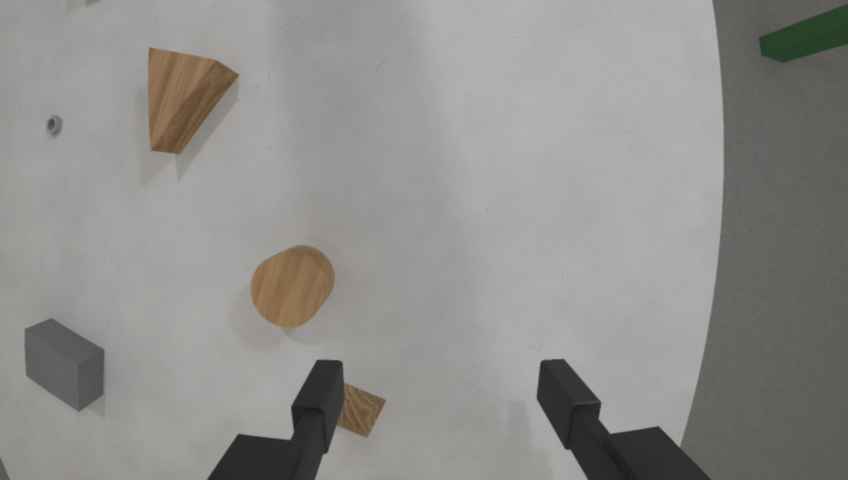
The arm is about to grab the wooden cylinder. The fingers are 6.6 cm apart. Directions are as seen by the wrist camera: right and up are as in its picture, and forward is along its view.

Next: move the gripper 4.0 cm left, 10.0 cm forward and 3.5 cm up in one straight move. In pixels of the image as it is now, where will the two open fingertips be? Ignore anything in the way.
[307, 262] and [423, 264]

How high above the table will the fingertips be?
0.7 cm

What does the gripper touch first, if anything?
The wooden cylinder
